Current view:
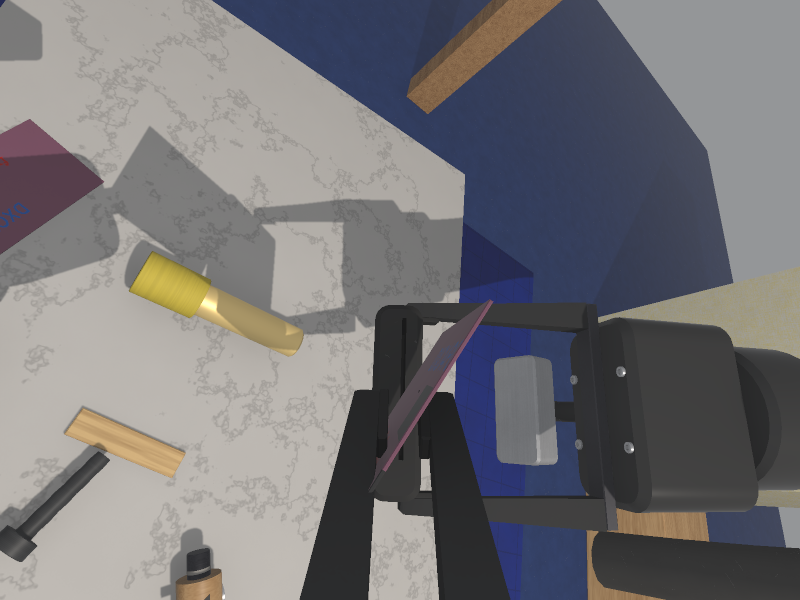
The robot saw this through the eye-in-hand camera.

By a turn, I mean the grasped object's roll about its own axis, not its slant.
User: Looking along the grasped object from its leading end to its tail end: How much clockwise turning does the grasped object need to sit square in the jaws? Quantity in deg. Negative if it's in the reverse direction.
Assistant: 31.7

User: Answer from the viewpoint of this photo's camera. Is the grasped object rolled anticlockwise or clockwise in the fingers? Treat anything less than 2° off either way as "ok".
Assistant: Clockwise

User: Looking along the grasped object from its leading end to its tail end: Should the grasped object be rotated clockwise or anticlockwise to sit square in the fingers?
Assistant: Clockwise

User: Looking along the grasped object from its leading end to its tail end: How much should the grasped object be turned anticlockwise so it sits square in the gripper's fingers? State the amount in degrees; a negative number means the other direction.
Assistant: -31.7
